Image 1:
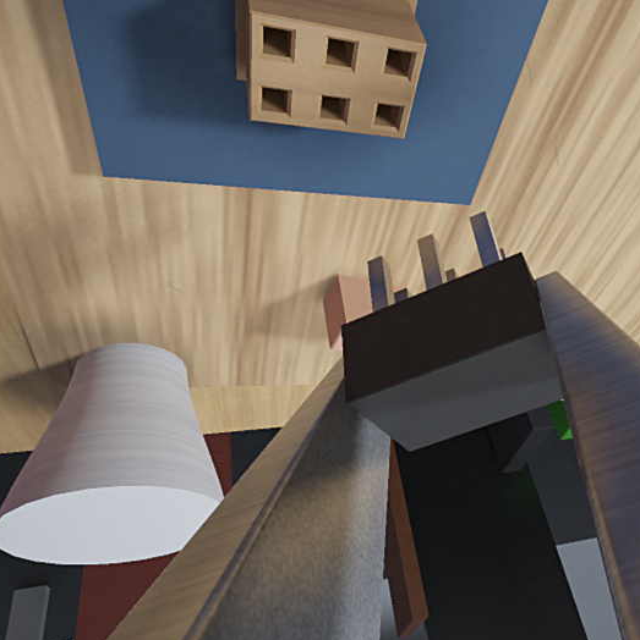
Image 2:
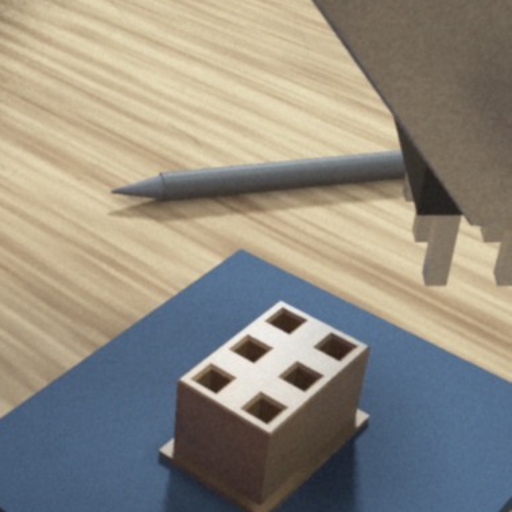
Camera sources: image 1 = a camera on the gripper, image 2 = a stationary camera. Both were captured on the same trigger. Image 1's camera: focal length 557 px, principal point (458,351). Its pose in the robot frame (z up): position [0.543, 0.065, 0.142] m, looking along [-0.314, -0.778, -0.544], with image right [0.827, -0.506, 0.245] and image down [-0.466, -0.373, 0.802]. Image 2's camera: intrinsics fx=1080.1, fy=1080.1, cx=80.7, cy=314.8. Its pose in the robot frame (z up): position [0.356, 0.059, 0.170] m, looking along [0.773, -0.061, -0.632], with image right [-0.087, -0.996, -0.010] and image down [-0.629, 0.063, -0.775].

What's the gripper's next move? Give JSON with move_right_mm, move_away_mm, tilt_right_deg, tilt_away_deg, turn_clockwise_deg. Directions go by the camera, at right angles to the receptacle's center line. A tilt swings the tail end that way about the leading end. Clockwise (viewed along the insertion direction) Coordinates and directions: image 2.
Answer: {"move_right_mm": -28.1, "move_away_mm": -10.3, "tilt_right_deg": 2, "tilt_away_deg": 4, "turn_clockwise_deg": 39}
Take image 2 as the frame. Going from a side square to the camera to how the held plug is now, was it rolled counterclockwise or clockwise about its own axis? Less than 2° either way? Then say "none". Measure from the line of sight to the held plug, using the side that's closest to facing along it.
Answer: Counterclockwise
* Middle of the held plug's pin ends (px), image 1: (439,259)
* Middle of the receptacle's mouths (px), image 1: (336,83)
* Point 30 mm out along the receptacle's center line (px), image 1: (357,174)
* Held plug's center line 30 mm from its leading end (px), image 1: (462,370)
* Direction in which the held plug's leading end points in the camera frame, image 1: [-0.17, -0.80, 0.57]
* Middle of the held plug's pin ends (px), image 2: (457,235)
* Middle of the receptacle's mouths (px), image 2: (275,362)
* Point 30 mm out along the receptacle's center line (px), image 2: (293,237)
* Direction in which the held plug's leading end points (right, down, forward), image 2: [0.06, 0.74, 0.67]
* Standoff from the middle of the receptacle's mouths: 29 mm
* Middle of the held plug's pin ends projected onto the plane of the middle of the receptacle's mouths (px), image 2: (426,357)
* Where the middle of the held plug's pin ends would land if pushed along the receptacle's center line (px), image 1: (413,176)
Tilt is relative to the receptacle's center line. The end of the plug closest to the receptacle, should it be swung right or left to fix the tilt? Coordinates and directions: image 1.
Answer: It should be swung left.
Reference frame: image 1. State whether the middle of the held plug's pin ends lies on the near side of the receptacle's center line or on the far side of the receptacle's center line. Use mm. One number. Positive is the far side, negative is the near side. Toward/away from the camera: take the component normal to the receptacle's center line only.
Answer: 28
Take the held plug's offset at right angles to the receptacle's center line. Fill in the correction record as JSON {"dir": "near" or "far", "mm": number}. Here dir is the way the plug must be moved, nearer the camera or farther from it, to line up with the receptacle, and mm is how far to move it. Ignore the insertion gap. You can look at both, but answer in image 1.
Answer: {"dir": "near", "mm": 28}
